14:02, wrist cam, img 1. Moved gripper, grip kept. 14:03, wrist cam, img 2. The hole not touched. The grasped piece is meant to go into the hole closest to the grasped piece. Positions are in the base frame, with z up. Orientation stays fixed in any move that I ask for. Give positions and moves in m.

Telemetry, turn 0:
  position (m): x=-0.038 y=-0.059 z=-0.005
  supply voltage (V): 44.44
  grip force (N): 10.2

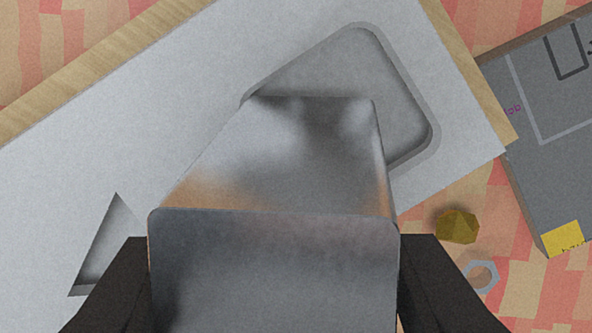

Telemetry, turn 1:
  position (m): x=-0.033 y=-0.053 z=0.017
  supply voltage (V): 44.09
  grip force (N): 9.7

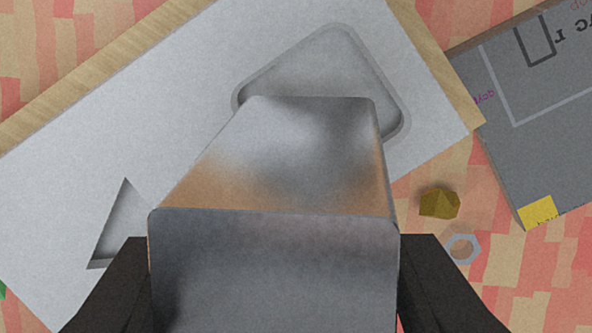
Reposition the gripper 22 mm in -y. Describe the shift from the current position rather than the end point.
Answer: x=0.000 y=-0.022 z=0.000

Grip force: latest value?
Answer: 9.7 N
